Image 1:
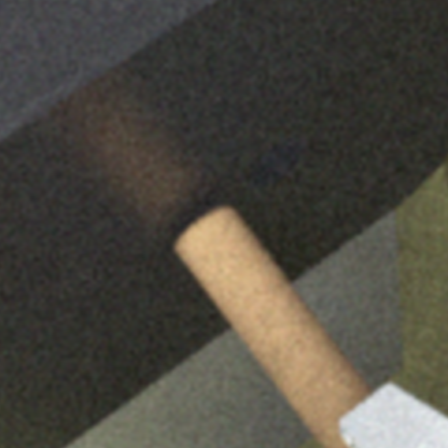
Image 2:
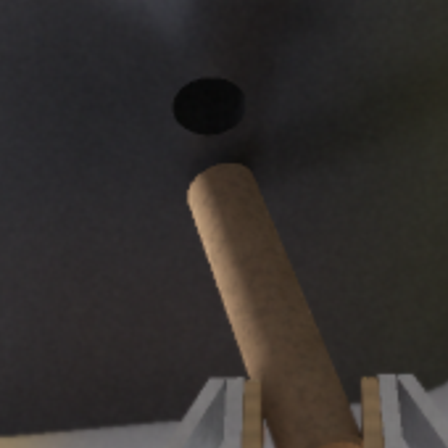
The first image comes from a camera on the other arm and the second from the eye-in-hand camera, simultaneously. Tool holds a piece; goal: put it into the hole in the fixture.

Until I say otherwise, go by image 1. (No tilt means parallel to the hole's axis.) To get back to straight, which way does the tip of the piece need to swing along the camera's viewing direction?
Away from the camera
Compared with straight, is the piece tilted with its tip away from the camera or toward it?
It's tilted with its tip toward the camera.
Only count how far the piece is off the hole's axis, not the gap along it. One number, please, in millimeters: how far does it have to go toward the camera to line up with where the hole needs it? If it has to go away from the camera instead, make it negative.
-2.1 mm
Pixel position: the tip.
(202, 226)
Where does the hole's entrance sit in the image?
(277, 162)
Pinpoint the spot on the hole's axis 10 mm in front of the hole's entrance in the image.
(328, 221)
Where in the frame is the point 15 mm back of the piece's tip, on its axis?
(278, 327)
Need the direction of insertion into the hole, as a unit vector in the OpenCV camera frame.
[-0.66, -0.65, 0.38]
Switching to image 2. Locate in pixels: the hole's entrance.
(209, 106)
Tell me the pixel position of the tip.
(220, 187)
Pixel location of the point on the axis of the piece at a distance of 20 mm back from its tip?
(270, 317)
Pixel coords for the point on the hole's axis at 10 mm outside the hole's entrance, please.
(213, 167)
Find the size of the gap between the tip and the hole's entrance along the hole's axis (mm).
0.9
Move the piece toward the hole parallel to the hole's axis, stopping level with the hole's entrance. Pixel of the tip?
(220, 181)
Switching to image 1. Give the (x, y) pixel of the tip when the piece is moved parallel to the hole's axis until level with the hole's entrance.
(198, 220)
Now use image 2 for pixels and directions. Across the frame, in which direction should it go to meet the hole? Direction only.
left
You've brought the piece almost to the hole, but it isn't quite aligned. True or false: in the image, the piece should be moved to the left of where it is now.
True
